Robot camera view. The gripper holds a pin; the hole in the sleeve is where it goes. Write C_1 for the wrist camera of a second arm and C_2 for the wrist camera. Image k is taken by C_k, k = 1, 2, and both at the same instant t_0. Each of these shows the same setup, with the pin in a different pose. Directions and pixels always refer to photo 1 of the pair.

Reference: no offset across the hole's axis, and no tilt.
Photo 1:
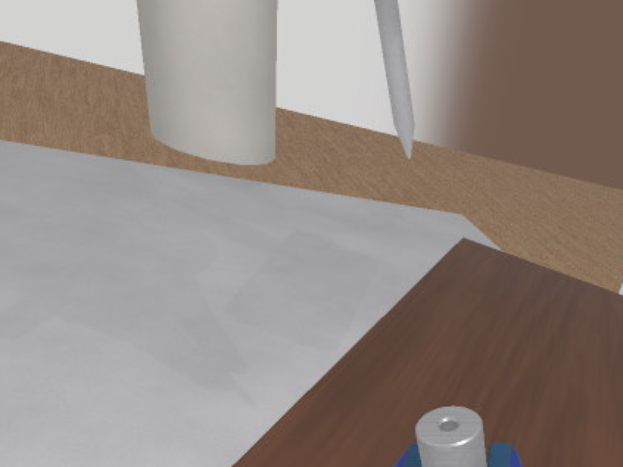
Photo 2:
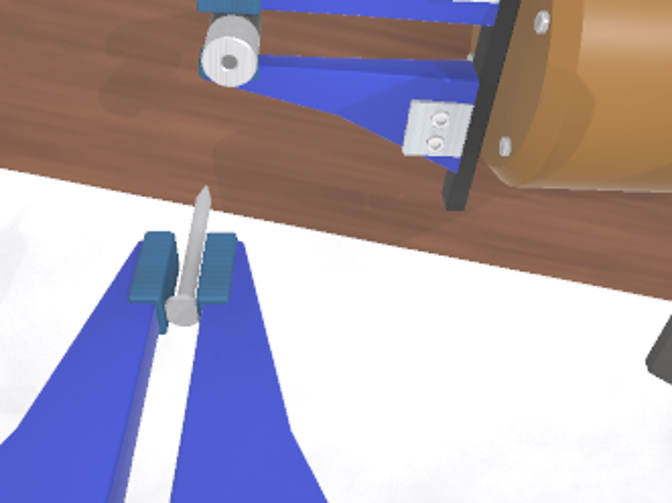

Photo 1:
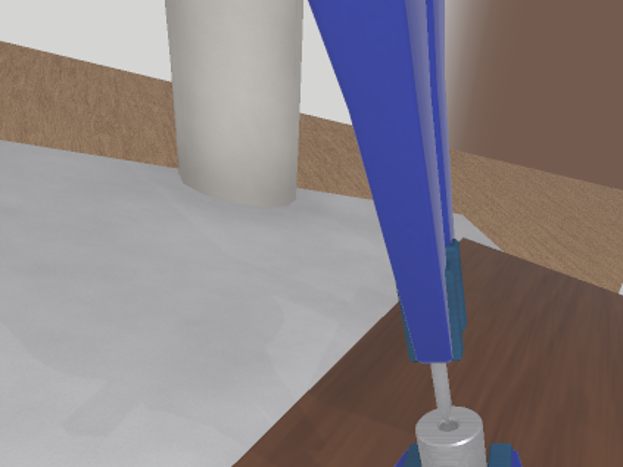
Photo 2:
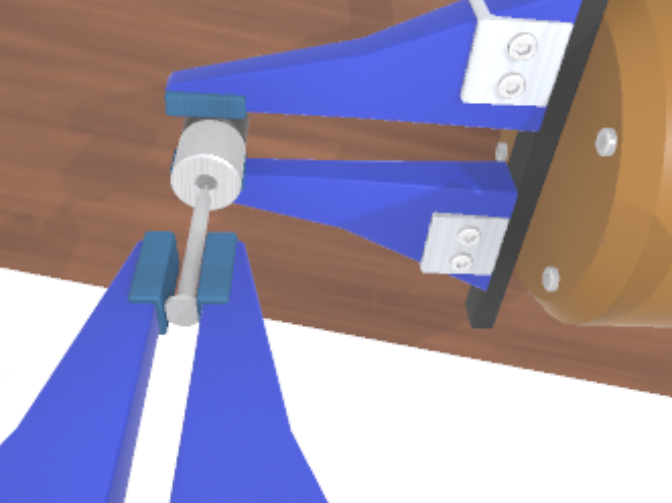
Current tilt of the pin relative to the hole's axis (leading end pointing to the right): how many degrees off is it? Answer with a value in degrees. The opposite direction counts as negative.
0
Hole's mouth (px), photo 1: [448, 424]
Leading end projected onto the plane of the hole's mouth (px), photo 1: [447, 424]
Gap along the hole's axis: 0 mm

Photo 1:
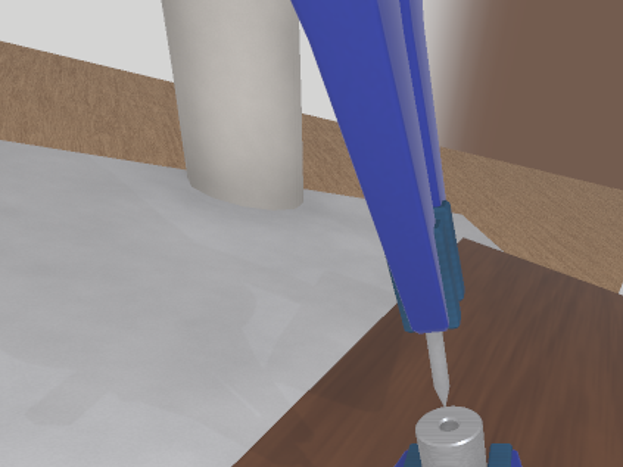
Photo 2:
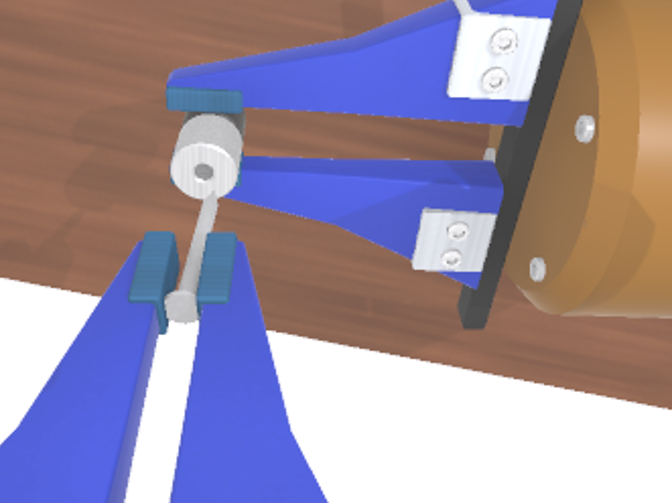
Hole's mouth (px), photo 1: [448, 424]
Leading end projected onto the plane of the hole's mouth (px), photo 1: [448, 432]
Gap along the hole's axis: 7 mm

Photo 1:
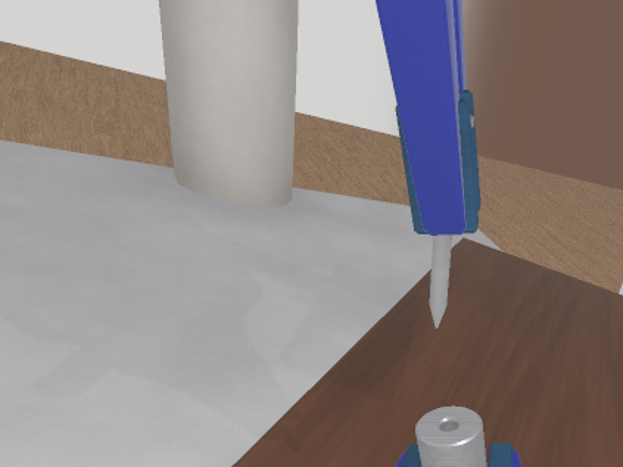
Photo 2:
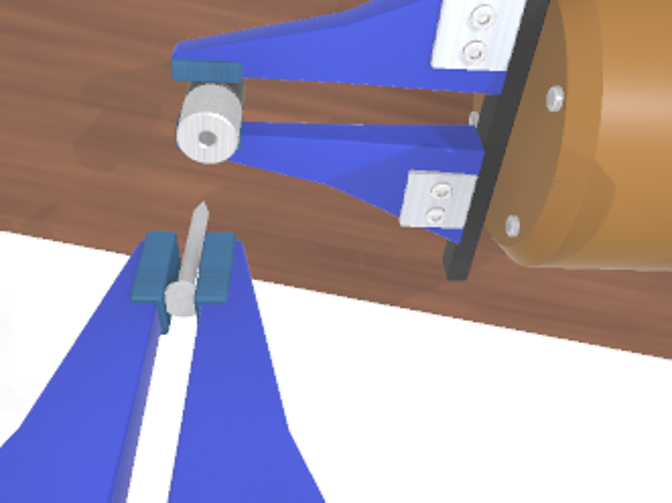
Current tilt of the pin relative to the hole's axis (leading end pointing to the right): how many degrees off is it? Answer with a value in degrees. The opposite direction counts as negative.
-11
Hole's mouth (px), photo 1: [448, 424]
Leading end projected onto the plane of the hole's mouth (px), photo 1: [451, 429]
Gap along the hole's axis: 22 mm
